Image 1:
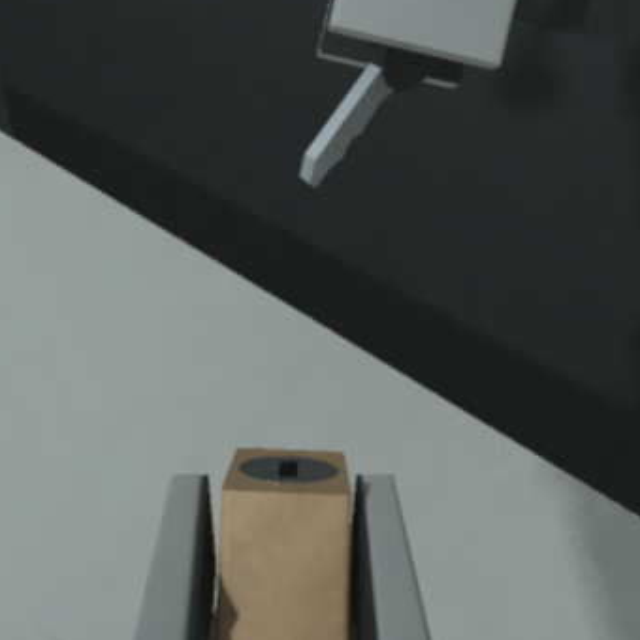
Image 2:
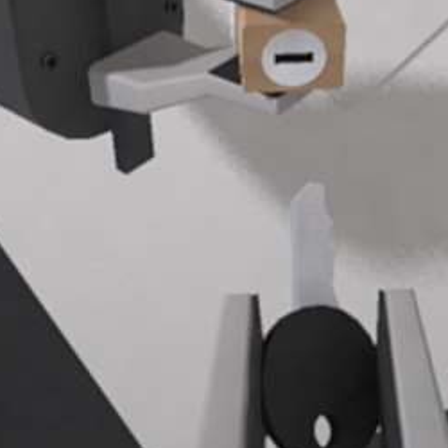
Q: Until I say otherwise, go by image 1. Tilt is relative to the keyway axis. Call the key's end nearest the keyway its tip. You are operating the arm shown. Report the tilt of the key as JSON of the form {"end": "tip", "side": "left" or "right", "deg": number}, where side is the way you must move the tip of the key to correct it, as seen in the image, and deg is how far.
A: {"end": "tip", "side": "right", "deg": 34}
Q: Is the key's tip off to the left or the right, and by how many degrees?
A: The left, 34°
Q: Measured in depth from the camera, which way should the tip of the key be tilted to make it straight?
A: Toward the camera
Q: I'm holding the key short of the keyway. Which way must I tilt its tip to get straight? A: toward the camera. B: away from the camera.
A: A
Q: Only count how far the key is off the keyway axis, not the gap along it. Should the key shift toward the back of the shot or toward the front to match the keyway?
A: Toward the back
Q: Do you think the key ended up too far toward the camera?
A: Yes
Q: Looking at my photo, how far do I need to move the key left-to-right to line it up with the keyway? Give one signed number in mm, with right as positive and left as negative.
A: -2 mm
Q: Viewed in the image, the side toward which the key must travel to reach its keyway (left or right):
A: Left
